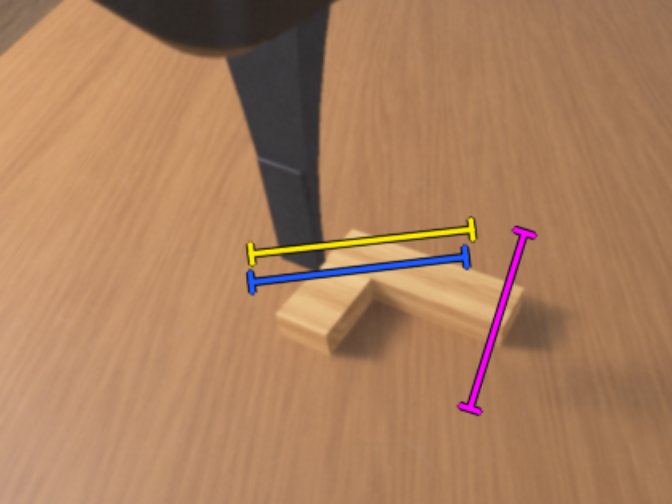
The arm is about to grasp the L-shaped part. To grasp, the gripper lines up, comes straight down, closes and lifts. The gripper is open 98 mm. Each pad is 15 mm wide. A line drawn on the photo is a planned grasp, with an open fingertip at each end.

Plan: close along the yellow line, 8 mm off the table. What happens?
It slips out as the fingers close.
